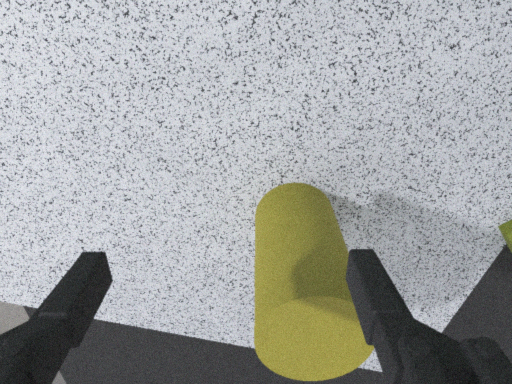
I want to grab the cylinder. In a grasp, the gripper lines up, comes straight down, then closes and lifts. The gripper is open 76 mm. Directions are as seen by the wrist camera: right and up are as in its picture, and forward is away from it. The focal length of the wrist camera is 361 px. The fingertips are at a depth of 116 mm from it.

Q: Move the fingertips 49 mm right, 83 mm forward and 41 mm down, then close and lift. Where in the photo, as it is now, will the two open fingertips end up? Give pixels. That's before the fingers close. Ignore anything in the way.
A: (260, 309) and (398, 308)

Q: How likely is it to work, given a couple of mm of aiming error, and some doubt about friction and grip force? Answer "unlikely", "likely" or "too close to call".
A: unlikely

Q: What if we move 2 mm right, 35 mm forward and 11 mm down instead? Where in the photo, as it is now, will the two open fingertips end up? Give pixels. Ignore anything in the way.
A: (147, 275) and (329, 274)

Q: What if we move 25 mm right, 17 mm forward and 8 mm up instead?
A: (197, 236) and (405, 234)
